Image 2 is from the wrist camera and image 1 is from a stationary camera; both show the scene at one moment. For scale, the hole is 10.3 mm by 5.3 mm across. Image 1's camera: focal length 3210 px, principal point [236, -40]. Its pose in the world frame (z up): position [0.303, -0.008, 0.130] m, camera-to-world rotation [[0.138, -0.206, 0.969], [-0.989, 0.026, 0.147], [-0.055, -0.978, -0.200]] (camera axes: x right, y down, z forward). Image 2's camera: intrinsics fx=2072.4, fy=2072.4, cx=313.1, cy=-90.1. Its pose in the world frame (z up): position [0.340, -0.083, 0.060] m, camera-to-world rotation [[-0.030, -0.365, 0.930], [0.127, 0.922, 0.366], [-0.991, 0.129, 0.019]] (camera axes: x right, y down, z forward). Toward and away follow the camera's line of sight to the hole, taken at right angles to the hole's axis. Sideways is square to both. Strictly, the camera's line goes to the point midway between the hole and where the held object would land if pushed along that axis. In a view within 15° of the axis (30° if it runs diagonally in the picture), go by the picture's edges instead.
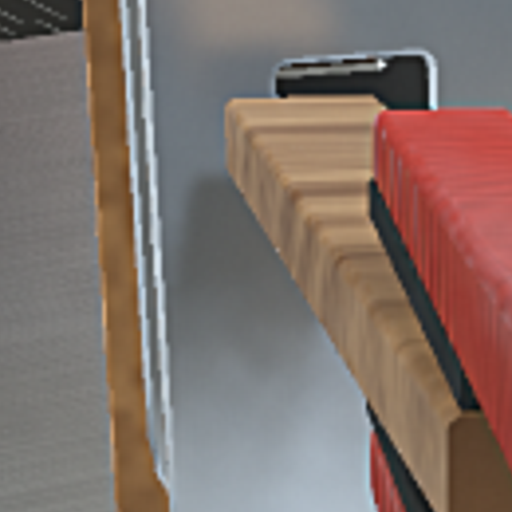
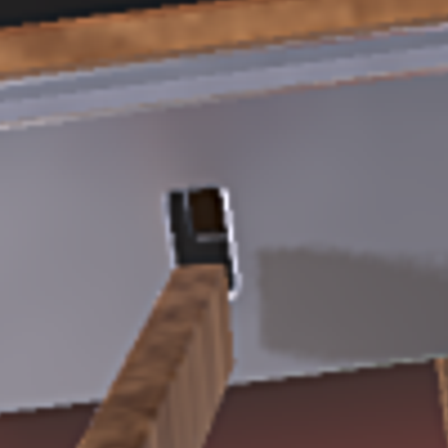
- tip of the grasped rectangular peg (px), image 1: [302, 135]
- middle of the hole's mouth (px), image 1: [354, 99]
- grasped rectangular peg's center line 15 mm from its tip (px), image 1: [332, 172]
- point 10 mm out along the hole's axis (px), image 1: [376, 136]
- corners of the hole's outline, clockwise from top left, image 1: [275, 66], [429, 54], [432, 131], [280, 143]
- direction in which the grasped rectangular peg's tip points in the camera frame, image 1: [-0.10, -0.09, 0.99]
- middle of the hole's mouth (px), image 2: [201, 244]
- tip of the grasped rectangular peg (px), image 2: [203, 318]
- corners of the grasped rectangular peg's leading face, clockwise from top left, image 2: [172, 266], [226, 263], [235, 370], [181, 372]
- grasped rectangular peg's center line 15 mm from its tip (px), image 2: [175, 379]
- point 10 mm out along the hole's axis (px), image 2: [194, 277]
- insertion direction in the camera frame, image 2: [0.00, -0.13, 0.99]
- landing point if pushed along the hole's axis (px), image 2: [208, 290]
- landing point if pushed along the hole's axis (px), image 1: [287, 105]
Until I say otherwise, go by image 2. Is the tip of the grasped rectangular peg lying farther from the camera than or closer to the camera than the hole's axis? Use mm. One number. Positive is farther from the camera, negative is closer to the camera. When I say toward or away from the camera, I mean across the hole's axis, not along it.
4.3
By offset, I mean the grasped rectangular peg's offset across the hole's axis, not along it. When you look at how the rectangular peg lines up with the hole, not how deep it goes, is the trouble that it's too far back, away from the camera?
Yes
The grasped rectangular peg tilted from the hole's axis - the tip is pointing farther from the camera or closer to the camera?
closer
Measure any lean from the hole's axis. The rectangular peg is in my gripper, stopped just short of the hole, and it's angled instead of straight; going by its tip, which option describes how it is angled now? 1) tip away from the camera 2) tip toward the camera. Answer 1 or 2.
2
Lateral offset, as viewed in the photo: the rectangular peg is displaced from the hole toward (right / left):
Right
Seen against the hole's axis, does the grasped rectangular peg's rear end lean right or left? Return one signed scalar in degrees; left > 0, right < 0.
6
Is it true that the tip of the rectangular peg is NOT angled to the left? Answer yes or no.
yes
